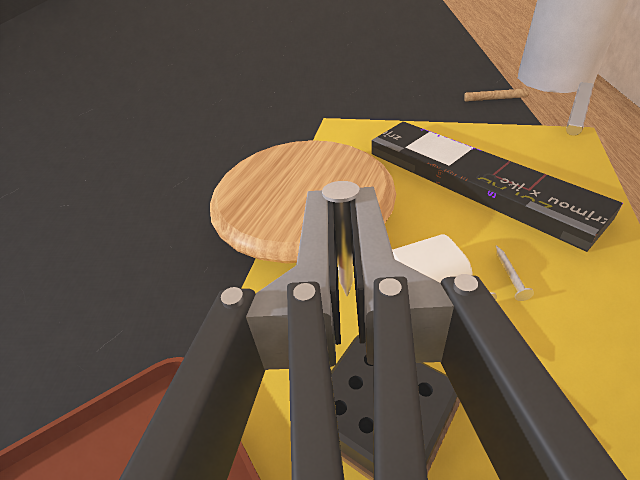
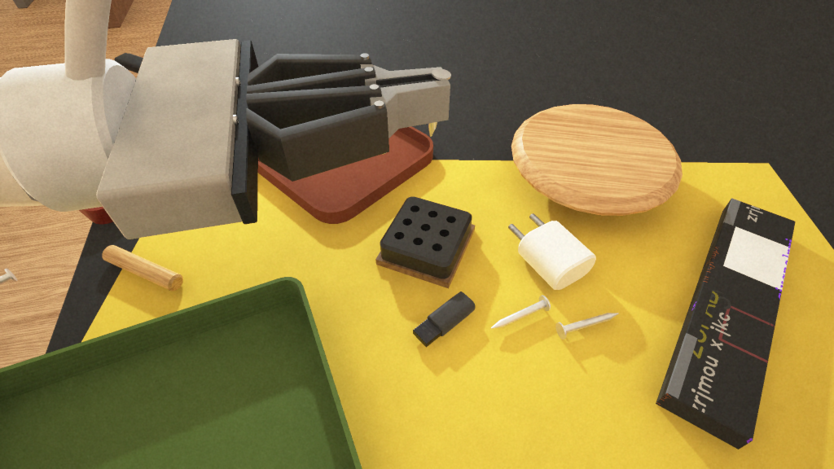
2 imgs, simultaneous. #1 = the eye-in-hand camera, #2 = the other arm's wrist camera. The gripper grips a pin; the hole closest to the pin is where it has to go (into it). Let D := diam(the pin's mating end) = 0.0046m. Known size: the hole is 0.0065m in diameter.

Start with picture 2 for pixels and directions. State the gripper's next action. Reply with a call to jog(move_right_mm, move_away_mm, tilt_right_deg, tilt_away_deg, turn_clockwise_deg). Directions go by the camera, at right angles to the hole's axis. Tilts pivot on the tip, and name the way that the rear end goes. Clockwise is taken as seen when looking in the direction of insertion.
jog(2.6, -0.7, -7, -2, 0)
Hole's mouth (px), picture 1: (355, 382)
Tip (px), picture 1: (347, 295)
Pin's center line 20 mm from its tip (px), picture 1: (344, 246)
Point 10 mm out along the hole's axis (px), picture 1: (355, 371)
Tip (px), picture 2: (430, 136)
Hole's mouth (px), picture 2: (432, 214)
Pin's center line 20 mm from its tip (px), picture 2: (435, 106)
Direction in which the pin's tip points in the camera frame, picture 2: [-0.13, 0.68, 0.72]
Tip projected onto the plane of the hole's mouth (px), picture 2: (429, 213)
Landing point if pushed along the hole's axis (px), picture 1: (353, 387)
